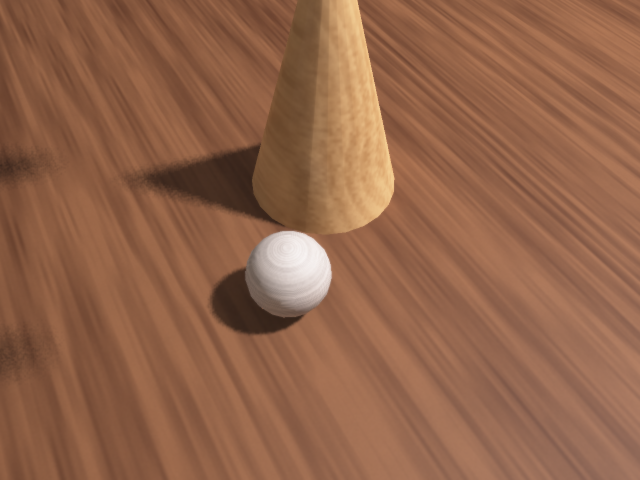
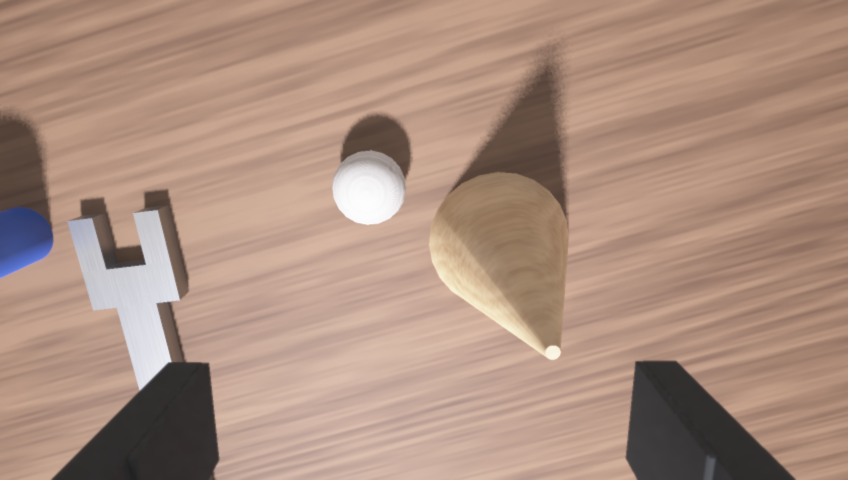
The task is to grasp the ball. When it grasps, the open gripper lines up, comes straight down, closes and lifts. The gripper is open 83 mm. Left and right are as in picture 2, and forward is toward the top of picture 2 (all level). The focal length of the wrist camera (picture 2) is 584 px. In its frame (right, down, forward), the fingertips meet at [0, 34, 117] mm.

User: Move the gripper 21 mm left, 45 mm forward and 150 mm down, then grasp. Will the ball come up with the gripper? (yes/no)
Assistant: no

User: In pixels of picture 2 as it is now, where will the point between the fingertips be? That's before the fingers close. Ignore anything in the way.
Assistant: [372, 126]

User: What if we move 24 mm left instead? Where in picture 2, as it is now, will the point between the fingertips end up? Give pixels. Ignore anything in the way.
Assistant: [301, 411]

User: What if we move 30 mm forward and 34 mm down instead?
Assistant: [422, 224]
